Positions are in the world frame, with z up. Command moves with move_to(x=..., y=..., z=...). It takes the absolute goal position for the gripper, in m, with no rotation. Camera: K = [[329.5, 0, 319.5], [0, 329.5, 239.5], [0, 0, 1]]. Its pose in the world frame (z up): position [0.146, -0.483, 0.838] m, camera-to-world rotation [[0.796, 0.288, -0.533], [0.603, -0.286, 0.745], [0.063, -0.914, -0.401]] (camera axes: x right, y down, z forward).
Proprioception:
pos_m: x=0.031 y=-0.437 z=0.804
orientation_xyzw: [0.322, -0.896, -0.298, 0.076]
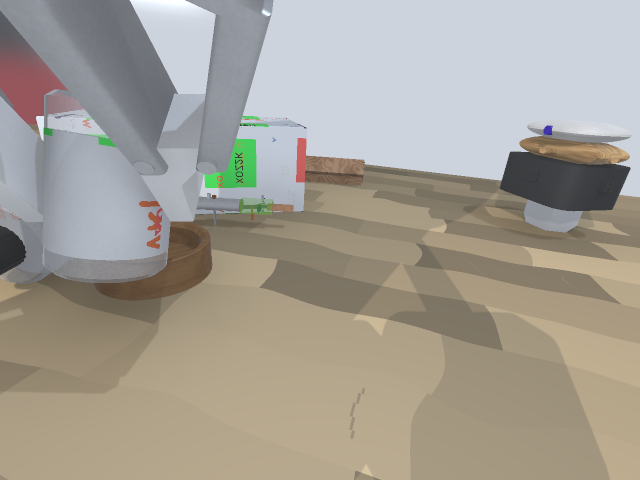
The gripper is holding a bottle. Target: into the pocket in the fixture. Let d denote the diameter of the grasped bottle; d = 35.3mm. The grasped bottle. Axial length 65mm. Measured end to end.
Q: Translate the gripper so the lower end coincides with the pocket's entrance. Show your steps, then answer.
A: Now at x=0.031 y=-0.437 z=0.804
Move by x=-0.020 y=0.025 z=-0.004
x: 0.031 - 0.020 = 0.011
y: -0.437 + 0.025 = -0.412
z: 0.804 - 0.004 = 0.800
So: move_to(x=0.011, y=-0.412, z=0.800)
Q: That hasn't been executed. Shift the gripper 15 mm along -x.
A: move_to(x=0.016, y=-0.437, z=0.804)
